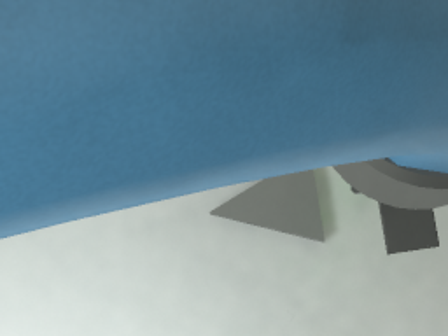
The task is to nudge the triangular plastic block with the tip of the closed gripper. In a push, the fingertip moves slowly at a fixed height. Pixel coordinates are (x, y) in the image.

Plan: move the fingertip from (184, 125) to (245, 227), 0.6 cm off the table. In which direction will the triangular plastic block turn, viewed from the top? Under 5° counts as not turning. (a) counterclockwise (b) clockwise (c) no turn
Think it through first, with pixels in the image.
In the image, it goes mostly down.
The center of mass is at (281, 202).
The push's line passes left of the center of mass.
Pushing down, left of the center of mass, turns it counterclockwise.
Answer: a
